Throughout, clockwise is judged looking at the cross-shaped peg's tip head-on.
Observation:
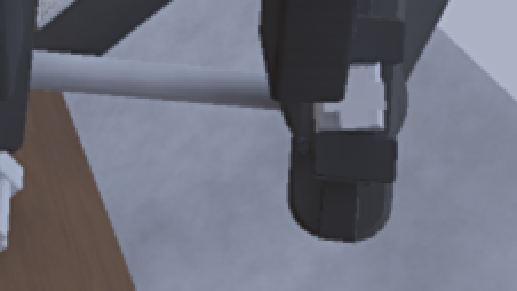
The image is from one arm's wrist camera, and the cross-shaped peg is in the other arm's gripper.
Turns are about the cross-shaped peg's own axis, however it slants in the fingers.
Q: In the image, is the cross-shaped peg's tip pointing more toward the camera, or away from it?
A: Toward

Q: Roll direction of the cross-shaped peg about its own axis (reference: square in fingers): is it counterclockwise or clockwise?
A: Counterclockwise
